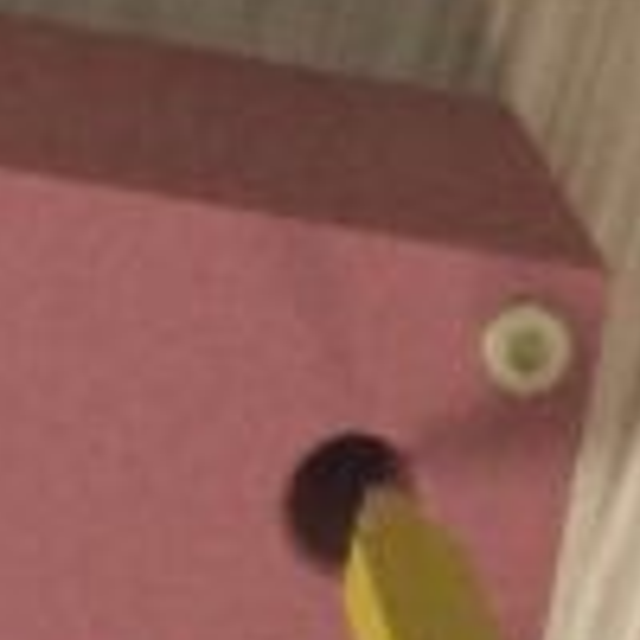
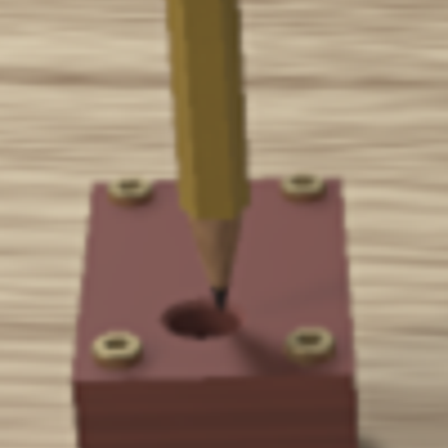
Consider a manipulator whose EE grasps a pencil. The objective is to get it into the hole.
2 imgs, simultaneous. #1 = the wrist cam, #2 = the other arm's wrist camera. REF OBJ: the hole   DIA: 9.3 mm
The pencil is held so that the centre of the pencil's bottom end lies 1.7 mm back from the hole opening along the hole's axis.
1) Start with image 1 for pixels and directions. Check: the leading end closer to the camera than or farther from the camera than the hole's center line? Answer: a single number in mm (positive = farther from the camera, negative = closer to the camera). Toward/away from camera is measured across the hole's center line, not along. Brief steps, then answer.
Image 1: leading end at [375, 482], hole at [355, 503]
Image 2: leading end at [221, 308], hole at [203, 318]
Let g be the gap along the axis, d the offset away from image 1's camera, and s the offset to the right in image 1
s ≈ 1.7 mm
In image 1 it looks -0.8 mm out along the axis: 0.41 g + 0.91 d - 0.01 s = -0.8
In image 2 it looks 1.1 mm out along the axis: 0.89 g - 0.21 d - 0.41 s = 1.1
Solving: g = 1.6 mm, d = -1.6 mm
=> -1.6
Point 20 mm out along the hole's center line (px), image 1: [398, 636]
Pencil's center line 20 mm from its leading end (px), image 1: [419, 614]
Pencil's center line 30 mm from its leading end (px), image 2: [207, 81]
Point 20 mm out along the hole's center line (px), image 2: [194, 171]
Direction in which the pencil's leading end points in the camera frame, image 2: [-0.02, 0.80, 0.60]
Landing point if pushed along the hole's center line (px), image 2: [222, 320]
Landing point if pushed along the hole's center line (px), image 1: [371, 472]
